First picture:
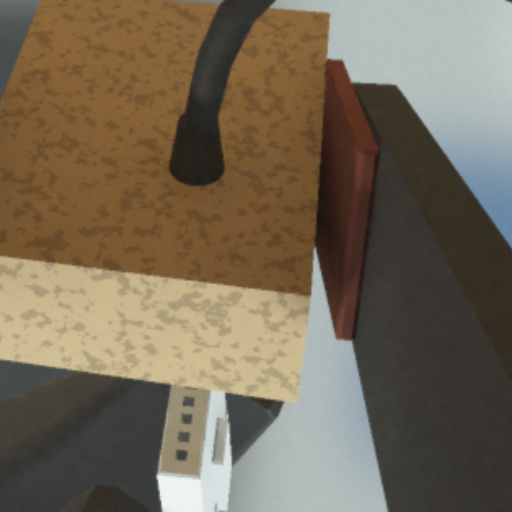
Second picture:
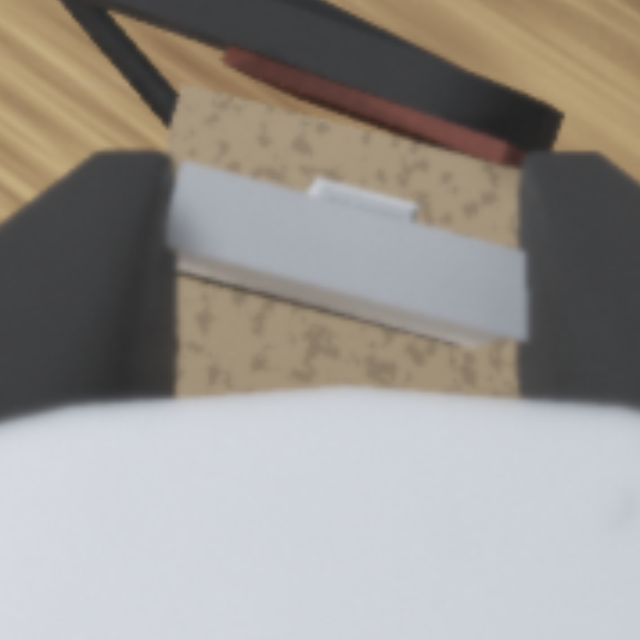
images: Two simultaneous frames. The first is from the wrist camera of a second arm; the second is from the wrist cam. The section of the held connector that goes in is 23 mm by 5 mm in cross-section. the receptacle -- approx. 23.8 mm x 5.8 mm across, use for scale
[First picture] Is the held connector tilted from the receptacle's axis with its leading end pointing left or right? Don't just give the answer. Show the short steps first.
Leading end at (189, 392)
20 mm back along its center line: (199, 480)
If it were straight, that would be at (186, 484)
The difference has a component of 12.6 px right
At about 7.53 px/mm, that's 12.6 / 7.53 = 1.7 mm
Its back end leans asin(1.7 / 20) = 5° that way, so its leading end points left
=> left

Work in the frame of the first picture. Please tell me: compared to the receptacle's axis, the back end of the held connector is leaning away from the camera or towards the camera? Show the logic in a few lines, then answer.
Leading end at (189, 392)
20 mm back along its center line: (199, 480)
If it were straight, that would be at (186, 484)
The difference has a component of 4.1 px away from the camera
At about 6.6 px/mm, that's 4.1 / 6.6 = 0.6 mm
Its back end leans asin(0.6 / 20) = 2° that way, so its leading end points towards the camera
=> away

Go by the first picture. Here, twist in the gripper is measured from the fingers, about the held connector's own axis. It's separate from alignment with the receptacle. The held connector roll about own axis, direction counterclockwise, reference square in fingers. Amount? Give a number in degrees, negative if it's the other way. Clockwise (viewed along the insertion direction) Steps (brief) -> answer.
Across its leading end, its midline runs from (169, 390) to (210, 394)
Square in the fingers, that would run from (171, 386) to (209, 398)
So it's rolled about 14° clockwise
=> -14

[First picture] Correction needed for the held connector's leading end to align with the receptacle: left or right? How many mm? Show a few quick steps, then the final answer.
Leading end at (189, 392), receptacle at (193, 272)
Gap along the axis ≈ 21.4 mm
Pushed straight in, it lands at (194, 275)
Its miss has a component of 1.0 px right
Scale that way ≈ 9.04 px/mm
Offset = 1.0 / 9.04 = 0.1 mm
=> left, 0.1 mm
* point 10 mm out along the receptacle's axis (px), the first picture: (191, 330)
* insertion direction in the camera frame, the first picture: [-0.06, -0.77, -0.63]
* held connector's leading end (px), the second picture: (329, 273)
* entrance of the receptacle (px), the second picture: (328, 277)
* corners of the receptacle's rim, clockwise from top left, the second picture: (196, 206), (477, 278), (461, 348), (178, 276)
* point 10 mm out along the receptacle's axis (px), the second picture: (330, 277)
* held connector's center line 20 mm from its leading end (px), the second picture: (352, 251)
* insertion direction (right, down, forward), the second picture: [-0.02, 0.20, 0.98]
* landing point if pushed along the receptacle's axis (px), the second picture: (324, 274)

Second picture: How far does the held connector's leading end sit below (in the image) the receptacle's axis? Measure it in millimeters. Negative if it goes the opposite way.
-0.2
